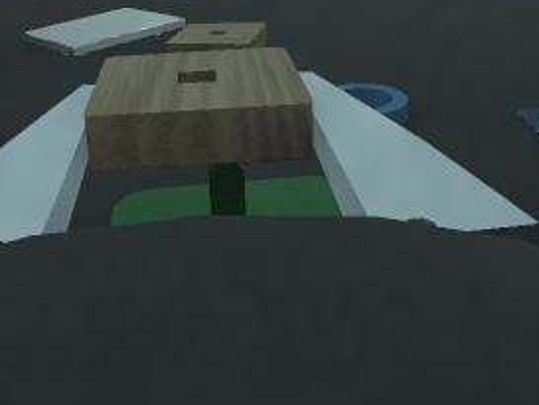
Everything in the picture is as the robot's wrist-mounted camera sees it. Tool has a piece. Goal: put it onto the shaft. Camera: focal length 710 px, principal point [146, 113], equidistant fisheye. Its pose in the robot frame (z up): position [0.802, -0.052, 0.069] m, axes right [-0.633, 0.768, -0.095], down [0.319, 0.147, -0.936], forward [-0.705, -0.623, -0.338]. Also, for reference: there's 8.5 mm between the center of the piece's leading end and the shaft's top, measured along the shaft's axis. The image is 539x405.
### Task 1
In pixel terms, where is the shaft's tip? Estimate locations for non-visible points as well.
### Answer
[224, 158]
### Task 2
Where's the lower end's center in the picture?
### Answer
[199, 126]
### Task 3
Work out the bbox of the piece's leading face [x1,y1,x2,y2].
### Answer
[88, 90, 314, 171]
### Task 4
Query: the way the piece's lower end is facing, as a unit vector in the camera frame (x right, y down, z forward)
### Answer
[0.08, 0.94, 0.33]
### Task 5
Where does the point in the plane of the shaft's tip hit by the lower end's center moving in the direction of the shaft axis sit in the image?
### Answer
[202, 166]
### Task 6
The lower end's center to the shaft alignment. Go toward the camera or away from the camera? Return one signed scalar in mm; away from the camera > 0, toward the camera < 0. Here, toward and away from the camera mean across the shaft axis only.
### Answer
3
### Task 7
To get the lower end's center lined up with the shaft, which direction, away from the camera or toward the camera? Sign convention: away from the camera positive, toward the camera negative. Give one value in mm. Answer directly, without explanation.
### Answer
3
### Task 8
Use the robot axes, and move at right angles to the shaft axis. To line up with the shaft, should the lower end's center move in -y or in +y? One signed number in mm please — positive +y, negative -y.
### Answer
2
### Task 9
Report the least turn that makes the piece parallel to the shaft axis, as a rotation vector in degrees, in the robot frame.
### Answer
[0, 1, 0]
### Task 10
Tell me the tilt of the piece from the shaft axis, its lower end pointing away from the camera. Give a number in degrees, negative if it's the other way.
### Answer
-1
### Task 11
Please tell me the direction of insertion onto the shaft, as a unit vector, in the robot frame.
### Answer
[0.00, 0.00, -1.00]
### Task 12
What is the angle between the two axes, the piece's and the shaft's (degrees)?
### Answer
1°
